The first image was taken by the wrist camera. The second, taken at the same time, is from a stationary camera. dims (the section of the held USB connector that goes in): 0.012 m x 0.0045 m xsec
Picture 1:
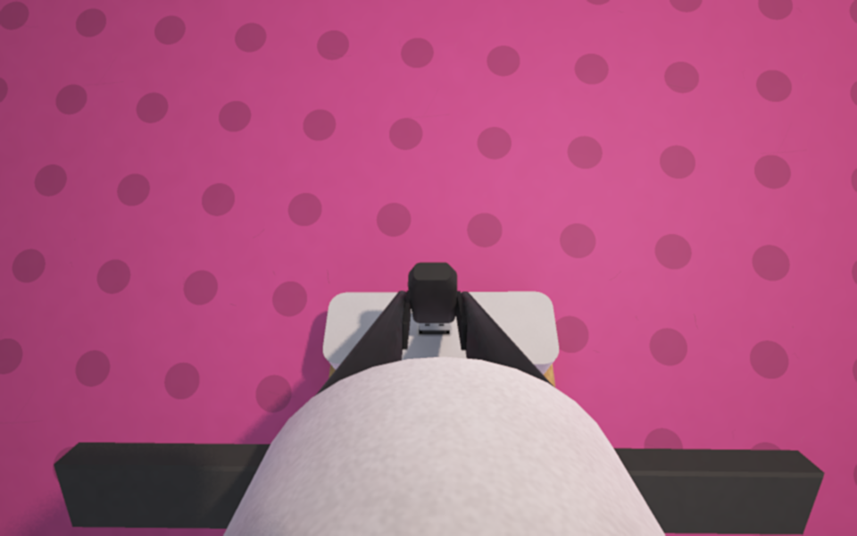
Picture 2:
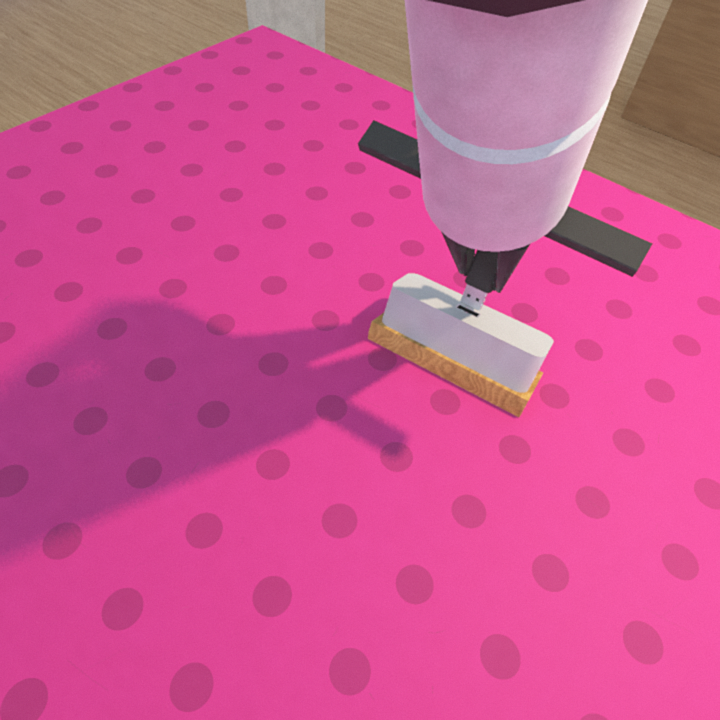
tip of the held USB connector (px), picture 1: [434, 324]
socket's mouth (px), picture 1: [434, 328]
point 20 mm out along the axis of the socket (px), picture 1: [433, 308]
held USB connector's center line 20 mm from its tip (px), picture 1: [433, 303]
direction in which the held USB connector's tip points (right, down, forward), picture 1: [0.03, 0.49, 0.87]
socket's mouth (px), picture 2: [468, 310]
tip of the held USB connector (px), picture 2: [470, 305]
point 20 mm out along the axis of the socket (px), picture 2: [480, 279]
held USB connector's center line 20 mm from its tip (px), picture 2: [483, 273]
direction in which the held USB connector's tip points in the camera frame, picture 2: [-0.24, 0.80, 0.55]
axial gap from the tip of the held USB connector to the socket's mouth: 0.37 cm
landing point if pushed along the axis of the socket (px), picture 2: [468, 310]
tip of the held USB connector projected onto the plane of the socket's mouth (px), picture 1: [434, 328]
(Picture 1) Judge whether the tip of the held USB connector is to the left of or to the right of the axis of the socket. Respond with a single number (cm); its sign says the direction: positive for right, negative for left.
0.02
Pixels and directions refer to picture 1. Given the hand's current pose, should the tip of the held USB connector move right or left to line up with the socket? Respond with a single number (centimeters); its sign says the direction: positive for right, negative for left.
-0.02
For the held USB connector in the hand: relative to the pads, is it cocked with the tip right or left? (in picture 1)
right
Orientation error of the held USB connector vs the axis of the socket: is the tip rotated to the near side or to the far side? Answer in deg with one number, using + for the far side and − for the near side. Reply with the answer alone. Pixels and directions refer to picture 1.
0
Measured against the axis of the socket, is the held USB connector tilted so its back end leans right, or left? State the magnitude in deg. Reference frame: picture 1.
0°
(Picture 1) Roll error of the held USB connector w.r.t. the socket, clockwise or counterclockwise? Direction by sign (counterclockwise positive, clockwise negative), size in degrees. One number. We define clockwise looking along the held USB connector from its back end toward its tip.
0
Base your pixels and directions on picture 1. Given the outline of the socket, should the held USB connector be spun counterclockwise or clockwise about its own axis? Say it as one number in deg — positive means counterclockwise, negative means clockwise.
0
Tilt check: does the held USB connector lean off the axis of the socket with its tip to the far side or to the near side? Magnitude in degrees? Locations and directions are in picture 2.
0°
